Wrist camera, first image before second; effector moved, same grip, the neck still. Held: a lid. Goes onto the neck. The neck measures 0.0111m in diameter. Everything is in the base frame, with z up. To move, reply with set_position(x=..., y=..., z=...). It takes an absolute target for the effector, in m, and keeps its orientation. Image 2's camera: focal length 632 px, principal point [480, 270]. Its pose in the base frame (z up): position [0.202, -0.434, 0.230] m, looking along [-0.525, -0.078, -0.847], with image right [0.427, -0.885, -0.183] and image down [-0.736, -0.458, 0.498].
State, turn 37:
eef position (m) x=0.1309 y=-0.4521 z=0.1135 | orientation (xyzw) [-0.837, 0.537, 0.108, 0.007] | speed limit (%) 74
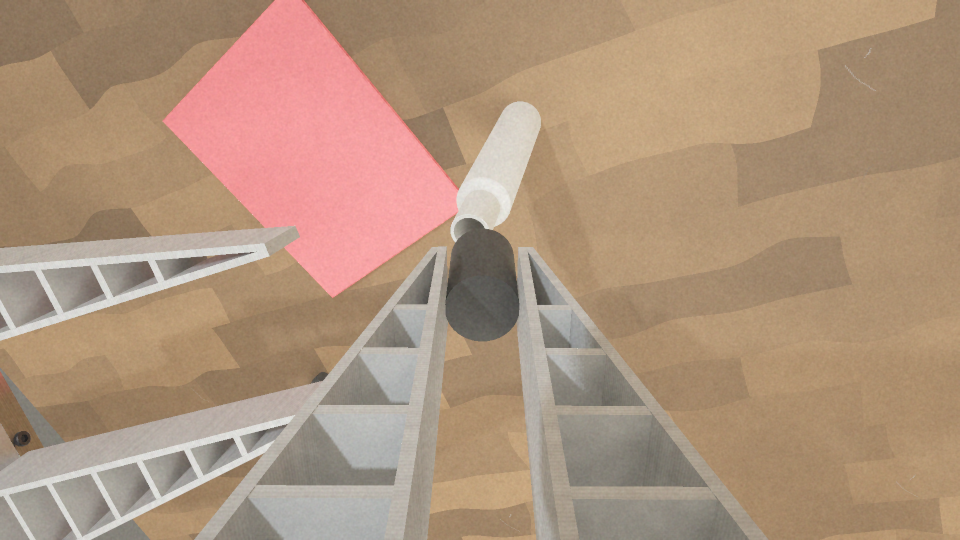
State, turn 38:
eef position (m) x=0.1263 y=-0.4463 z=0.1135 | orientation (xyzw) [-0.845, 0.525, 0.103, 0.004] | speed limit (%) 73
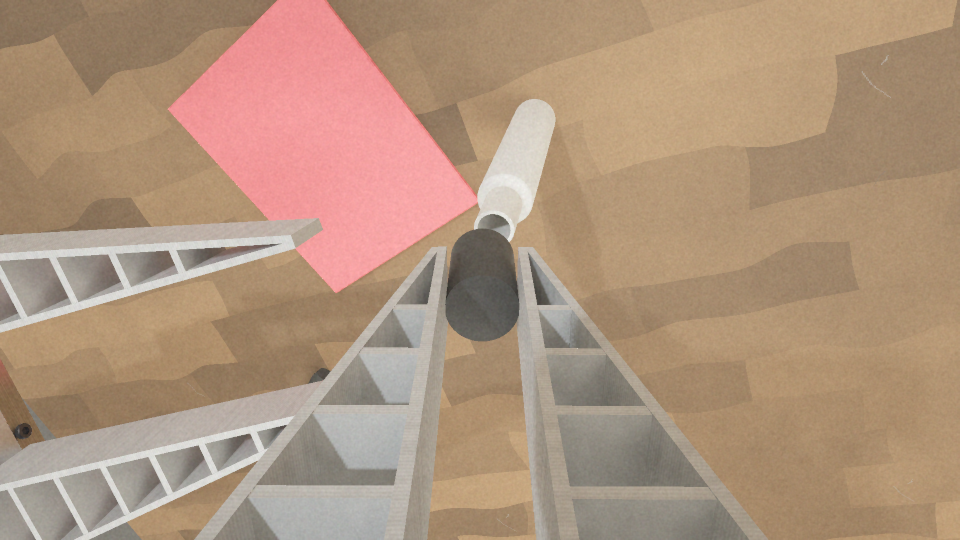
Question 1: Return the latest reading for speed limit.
73%
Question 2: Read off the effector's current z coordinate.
0.1135 m
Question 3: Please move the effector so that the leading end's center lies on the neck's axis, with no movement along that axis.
set_position(x=0.1257, y=-0.4467, z=0.1135)
